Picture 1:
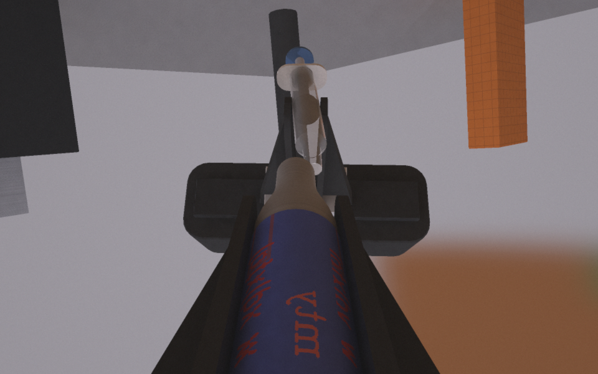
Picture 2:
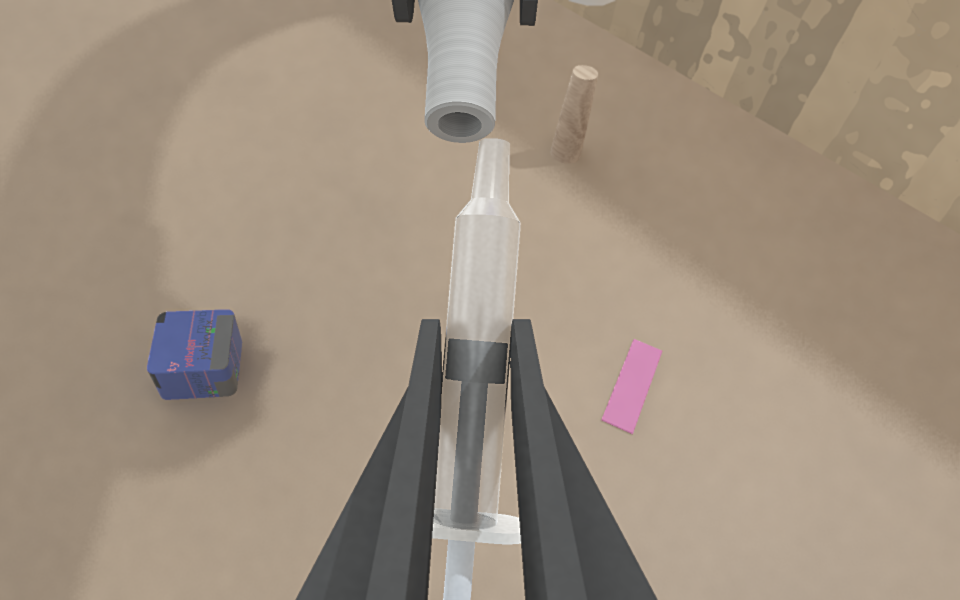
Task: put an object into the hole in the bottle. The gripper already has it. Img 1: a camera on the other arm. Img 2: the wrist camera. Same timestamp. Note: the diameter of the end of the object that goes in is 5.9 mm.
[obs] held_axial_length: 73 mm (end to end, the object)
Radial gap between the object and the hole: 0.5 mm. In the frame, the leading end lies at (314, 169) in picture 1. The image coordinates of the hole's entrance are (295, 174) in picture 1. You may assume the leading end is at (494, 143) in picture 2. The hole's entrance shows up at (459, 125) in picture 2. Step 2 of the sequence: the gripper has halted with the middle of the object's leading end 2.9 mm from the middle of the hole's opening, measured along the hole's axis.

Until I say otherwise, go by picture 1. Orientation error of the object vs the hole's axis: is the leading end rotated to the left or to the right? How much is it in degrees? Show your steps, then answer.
Leading end at (314, 169)
50 mm back along its center line: (303, 86)
If it were straight, that would be at (309, 118)
The difference has a component of 5.0 px to the left
At about 2.54 px/mm, that's 5.0 / 2.54 = 2.0 mm
Its tail end leans asin(2.0 / 50) = 2° that way, so its leading end points to the right
=> 2° right
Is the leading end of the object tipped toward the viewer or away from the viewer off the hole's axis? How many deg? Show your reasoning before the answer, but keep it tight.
Leading end at (314, 169)
50 mm back along its center line: (303, 86)
If it were straight, that would be at (309, 118)
The difference has a component of 33.1 px toward the viewer
At about 2.5 px/mm, that's 33.1 / 2.5 = 13.2 mm
Its tail end leans asin(13.2 / 50) = 15° that way, so its leading end points away from the viewer
=> 15° away
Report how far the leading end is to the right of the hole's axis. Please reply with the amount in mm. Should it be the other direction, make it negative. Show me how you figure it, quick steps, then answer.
Leading end at (314, 169), hole at (295, 174)
Gap along the axis ≈ 2.9 mm
Pushed straight in, it lands at (314, 173)
Its miss has a component of 18.9 px to the right
Scale that way ≈ 3.45 px/mm
Offset = 18.9 / 3.45 = 5.5 mm
=> 5.5
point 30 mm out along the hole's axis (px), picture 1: (295, 138)
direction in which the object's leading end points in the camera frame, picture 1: [0.05, 0.66, -0.75]
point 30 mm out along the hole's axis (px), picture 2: (451, 308)
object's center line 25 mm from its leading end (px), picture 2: (481, 304)
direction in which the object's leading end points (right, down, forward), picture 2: [0.08, -0.99, 0.07]
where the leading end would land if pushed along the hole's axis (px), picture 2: (494, 126)
